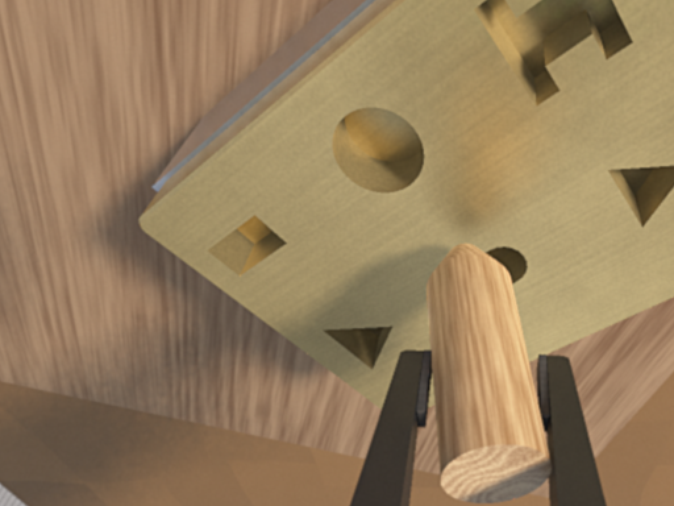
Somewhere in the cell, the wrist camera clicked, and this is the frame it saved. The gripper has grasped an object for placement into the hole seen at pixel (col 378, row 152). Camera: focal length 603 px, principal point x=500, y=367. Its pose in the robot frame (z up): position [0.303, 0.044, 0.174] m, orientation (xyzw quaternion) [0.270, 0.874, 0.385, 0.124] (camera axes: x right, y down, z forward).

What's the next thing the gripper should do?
Tilt the object's rear end 8° to the left, pivoting on its leading end. Shift the object 22.0 mm to the left and 16.7 mm nearer to the camera. Then push it straight in.
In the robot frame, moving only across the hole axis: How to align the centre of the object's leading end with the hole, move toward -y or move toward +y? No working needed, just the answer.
-y
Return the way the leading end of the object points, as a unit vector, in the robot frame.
[0.10, -0.10, -0.99]
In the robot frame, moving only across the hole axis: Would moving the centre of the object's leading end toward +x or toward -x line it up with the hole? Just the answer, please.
+x
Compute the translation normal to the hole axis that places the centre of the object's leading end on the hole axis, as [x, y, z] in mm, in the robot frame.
[2.3, -27.6, 0.0]
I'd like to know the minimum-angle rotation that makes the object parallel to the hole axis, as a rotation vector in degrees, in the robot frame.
[6, 6, 0]
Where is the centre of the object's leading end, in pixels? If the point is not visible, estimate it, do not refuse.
x=464, y=256
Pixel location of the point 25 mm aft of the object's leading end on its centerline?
x=475, y=335
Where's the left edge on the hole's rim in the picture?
x=332, y=142
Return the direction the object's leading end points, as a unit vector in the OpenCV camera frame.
[-0.13, -0.75, 0.65]
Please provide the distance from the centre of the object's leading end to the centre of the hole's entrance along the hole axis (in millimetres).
7.3
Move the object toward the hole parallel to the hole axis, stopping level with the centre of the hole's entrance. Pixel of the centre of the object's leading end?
x=465, y=237
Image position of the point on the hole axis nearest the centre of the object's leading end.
x=373, y=170
